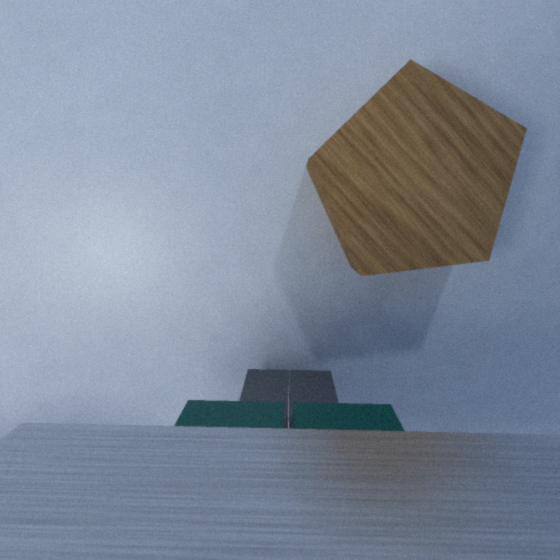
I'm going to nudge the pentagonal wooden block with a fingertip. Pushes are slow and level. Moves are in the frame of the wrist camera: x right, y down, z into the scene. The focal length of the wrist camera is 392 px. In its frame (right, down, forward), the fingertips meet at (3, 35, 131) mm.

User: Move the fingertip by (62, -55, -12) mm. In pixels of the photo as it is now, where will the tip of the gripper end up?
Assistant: (493, 214)

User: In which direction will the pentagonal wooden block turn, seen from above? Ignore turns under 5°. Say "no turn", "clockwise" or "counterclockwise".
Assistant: counterclockwise

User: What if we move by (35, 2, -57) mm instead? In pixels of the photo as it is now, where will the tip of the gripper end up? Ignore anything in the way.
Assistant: (479, 474)
